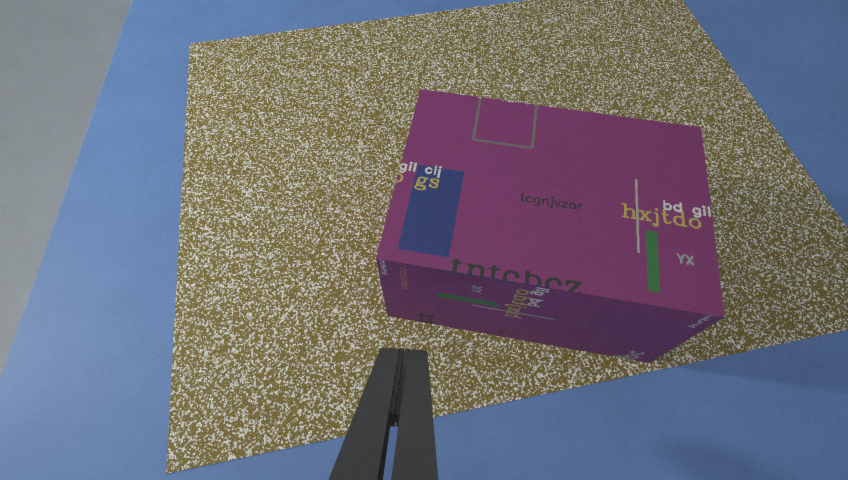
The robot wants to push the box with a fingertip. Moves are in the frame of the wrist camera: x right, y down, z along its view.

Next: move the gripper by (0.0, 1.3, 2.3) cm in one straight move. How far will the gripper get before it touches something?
All the way

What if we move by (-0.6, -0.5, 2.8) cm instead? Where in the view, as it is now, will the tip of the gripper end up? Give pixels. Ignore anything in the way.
(392, 326)

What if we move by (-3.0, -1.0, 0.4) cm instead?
(326, 324)
